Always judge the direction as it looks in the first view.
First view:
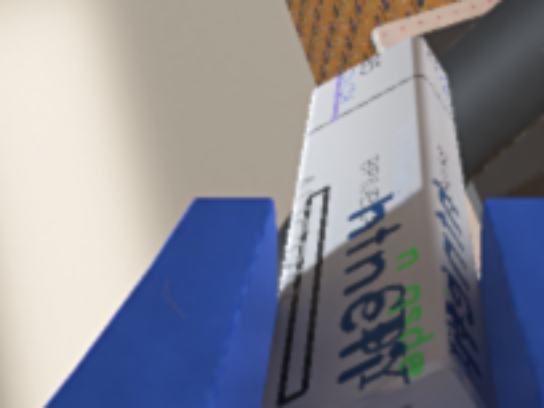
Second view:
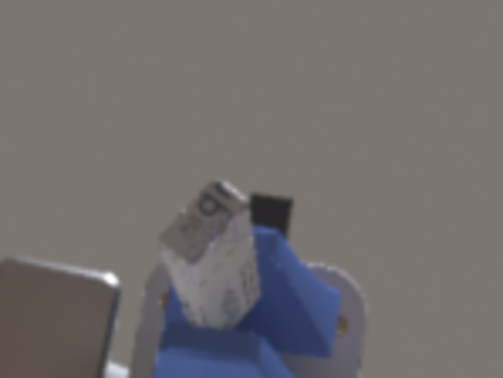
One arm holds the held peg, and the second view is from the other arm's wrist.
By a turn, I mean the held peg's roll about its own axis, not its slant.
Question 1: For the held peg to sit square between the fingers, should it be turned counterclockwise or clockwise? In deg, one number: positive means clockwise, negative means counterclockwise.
31
